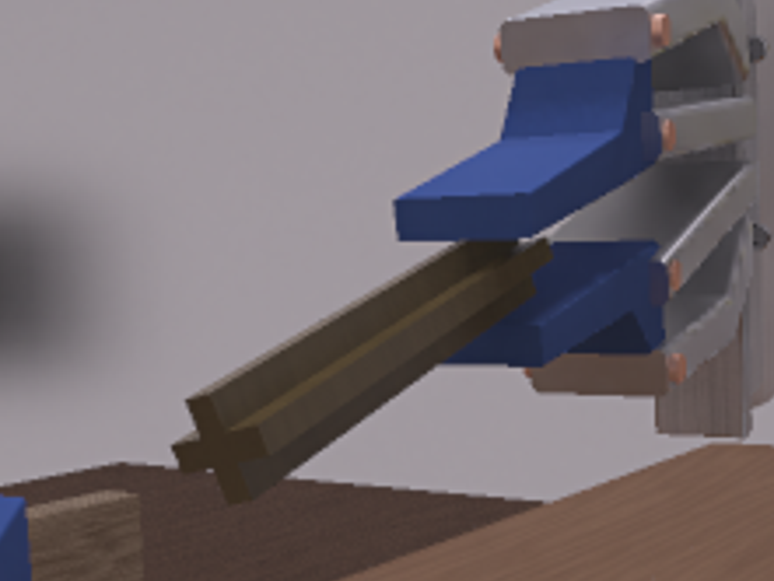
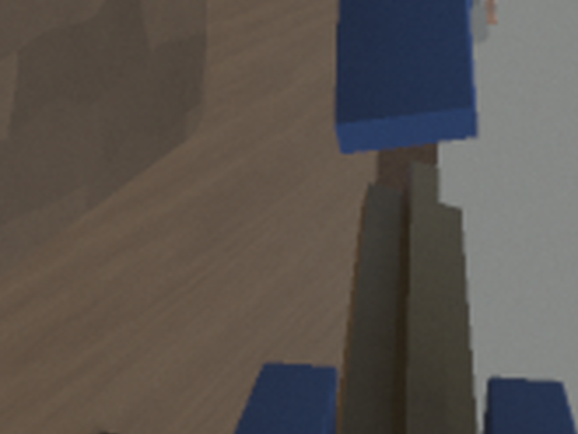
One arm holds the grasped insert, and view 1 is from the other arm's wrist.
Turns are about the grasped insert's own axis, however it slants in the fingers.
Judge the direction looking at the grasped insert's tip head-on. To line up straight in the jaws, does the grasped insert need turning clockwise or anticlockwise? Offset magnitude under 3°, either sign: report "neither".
clockwise
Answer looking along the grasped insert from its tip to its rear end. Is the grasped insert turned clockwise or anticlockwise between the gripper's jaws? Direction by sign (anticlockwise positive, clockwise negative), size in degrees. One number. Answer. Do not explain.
14
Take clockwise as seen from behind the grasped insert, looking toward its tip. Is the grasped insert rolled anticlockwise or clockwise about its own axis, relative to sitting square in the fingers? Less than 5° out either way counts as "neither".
clockwise
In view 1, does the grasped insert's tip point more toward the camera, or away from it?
toward
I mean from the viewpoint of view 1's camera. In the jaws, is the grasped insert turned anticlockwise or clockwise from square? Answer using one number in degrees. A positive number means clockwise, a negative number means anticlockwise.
-14
